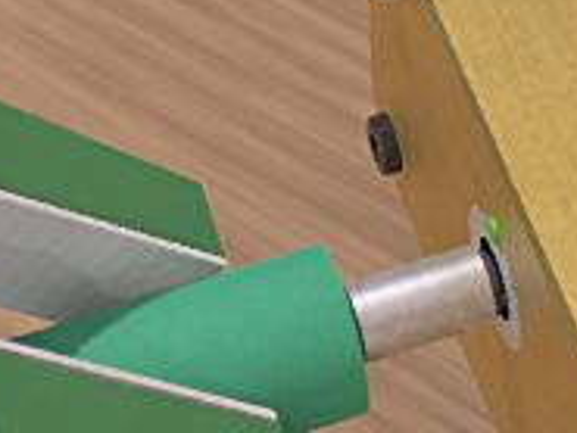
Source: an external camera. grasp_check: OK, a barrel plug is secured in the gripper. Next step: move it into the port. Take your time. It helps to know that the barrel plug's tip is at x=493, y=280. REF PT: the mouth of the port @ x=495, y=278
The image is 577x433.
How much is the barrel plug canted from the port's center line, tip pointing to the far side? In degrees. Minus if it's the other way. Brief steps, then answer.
If it were straight, the barrel plug would be seen about 79° from end-on
It's seen about 78° from end-on
Its back end leans 79 - 78 = 1° to the near side, so its tip points to the far side
Answer: +1
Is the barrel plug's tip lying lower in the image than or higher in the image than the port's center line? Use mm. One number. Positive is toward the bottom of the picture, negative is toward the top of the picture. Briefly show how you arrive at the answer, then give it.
Tip at x=493, y=280, port at x=495, y=278
Gap along the axis ≈ 0.2 mm
Pushed straight in, it lands at x=495, y=279
Its miss has a component of 0.9 px toward the bottom of the picture
Scale that way ≈ 14.94 px/mm
Offset = 0.9 / 14.94 = 0.1 mm
Answer: +0.1
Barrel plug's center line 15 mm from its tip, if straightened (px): x=285, y=345
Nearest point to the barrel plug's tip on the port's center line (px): x=492, y=279
